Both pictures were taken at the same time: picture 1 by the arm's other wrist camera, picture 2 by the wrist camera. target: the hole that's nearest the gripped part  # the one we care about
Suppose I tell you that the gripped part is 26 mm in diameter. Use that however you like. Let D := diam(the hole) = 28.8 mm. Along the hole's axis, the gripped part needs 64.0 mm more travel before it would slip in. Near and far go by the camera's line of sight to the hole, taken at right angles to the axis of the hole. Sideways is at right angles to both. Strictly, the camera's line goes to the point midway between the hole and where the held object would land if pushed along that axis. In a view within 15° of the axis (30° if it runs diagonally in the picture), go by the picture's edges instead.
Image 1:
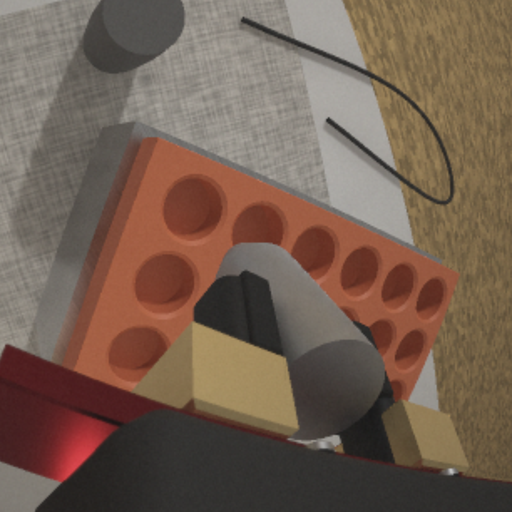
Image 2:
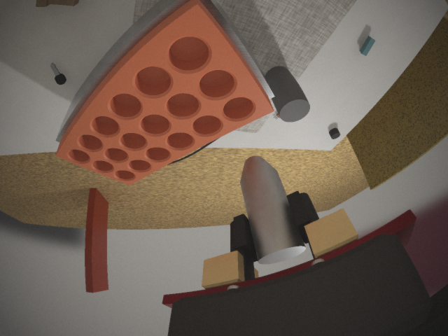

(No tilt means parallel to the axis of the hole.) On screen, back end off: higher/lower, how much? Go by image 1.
Lower, 12.7°
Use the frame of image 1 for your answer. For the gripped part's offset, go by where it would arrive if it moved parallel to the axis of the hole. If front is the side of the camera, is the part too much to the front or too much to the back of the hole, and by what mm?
Too much to the front, 4.1 mm.
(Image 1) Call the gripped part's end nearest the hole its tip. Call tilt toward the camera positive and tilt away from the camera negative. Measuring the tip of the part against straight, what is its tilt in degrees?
-6.9°
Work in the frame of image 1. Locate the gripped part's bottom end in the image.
(243, 263)
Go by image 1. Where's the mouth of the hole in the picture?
(195, 210)
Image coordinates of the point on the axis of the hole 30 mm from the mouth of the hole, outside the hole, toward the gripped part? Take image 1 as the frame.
(223, 220)
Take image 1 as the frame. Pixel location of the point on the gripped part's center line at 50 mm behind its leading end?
(298, 346)
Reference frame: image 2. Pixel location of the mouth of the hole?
(238, 110)
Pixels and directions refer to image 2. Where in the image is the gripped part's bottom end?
(254, 162)
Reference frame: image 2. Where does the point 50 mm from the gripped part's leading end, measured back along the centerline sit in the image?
(273, 226)
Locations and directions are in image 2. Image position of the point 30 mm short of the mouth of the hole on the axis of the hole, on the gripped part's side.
(245, 134)
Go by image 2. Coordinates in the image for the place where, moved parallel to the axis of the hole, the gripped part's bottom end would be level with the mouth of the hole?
(237, 101)
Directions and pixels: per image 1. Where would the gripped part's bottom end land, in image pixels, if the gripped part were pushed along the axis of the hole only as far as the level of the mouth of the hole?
(177, 228)
